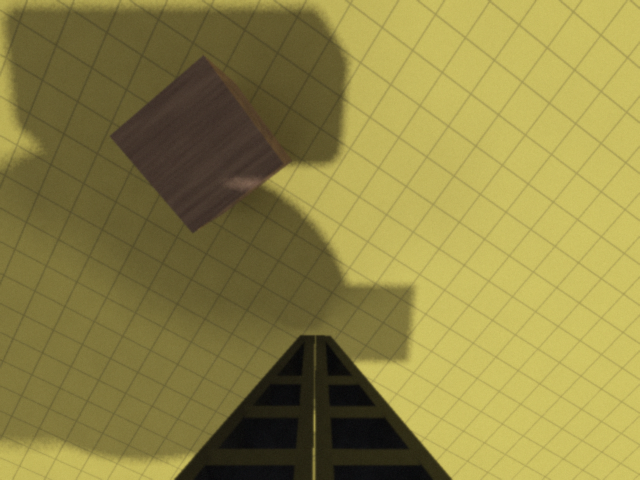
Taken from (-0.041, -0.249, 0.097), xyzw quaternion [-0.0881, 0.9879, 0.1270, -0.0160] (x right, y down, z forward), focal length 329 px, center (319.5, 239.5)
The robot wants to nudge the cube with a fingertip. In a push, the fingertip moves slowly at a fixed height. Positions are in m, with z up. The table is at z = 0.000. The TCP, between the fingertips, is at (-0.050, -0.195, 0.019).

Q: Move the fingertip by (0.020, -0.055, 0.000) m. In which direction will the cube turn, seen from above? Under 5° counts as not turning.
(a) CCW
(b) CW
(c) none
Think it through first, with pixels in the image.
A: The push goes from (314, 360) to (269, 141).
In the image, it goes mostly up.
The center of mass is at (215, 150). Projected to the push's height, it's at (208, 150).
The push's line passes right of the center of mass.
Pushing up, right of the center of mass, turns it counterclockwise.
Answer: a

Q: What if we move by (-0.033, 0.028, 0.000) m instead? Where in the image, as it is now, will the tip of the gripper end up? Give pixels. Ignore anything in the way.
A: (407, 456)
